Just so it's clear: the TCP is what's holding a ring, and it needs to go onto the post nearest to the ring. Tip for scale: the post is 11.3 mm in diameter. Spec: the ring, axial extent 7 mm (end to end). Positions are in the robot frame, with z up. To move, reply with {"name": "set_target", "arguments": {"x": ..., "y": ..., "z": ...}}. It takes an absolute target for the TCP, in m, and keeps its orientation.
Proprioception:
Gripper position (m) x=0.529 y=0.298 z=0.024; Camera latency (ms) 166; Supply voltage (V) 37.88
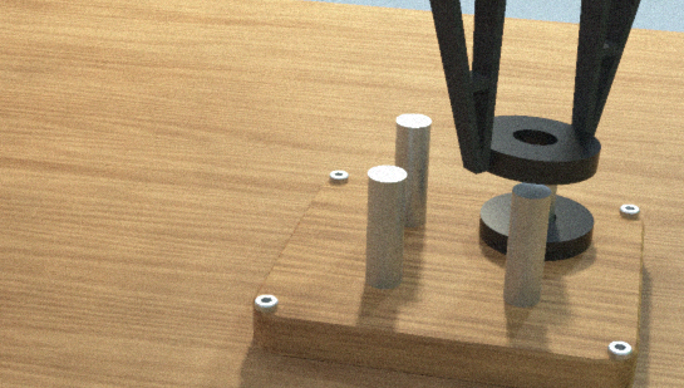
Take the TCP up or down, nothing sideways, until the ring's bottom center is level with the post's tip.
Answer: {"name": "set_target", "arguments": {"x": 0.529, "y": 0.298, "z": 0.015}}
